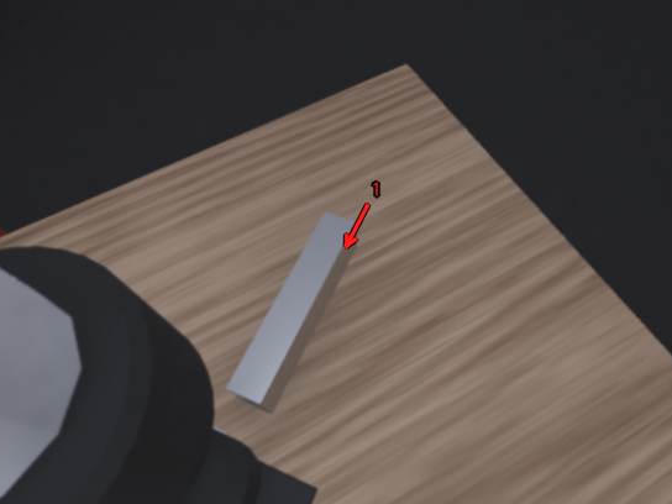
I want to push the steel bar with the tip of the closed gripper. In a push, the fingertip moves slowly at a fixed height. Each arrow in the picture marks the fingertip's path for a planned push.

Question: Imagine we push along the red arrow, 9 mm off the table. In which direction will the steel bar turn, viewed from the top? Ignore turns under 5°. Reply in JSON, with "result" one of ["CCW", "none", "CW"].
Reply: {"result": "none"}
